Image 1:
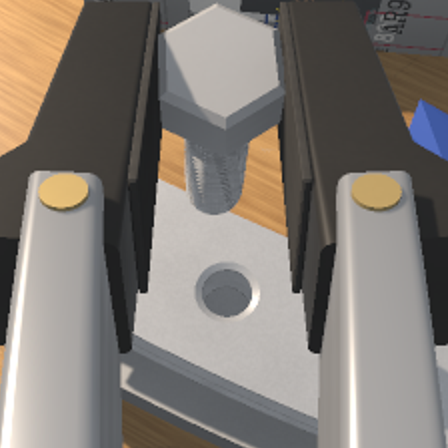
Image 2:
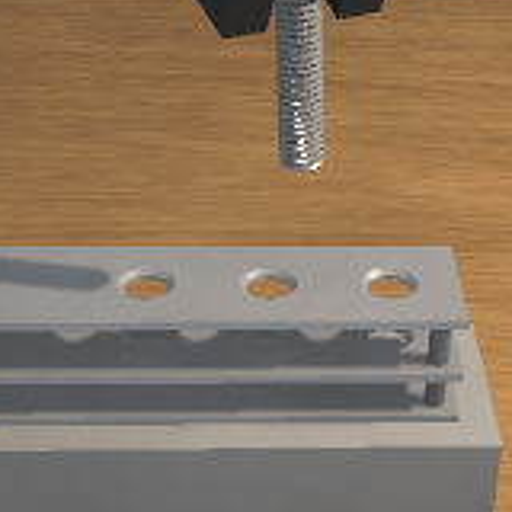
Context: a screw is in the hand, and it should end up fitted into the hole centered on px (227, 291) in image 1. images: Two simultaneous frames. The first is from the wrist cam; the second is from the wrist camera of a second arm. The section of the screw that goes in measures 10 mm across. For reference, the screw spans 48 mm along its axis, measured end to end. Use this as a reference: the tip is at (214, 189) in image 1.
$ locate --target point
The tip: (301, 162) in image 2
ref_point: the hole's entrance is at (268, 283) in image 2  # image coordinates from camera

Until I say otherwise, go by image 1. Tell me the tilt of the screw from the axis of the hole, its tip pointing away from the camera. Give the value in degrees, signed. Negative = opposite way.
2
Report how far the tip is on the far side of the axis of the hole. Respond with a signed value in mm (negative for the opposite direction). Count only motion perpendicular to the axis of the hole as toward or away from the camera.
10
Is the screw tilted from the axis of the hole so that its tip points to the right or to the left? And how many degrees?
left, 1 degree
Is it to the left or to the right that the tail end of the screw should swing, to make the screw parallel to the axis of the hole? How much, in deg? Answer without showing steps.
left, 1 degree
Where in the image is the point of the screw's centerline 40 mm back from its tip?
(219, 88)
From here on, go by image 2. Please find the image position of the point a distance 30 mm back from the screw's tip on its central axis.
(299, 24)
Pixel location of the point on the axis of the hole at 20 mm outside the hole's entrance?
(268, 206)
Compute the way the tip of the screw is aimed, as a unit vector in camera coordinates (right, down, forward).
[-0.01, 0.78, 0.62]
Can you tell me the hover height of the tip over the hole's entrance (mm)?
35 mm
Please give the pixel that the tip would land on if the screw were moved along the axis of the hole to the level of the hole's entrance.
(299, 300)
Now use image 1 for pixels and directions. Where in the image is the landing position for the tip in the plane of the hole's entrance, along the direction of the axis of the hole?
(213, 248)
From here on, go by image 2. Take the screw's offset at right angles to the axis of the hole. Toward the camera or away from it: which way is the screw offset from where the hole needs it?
Toward
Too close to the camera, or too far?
Too close.
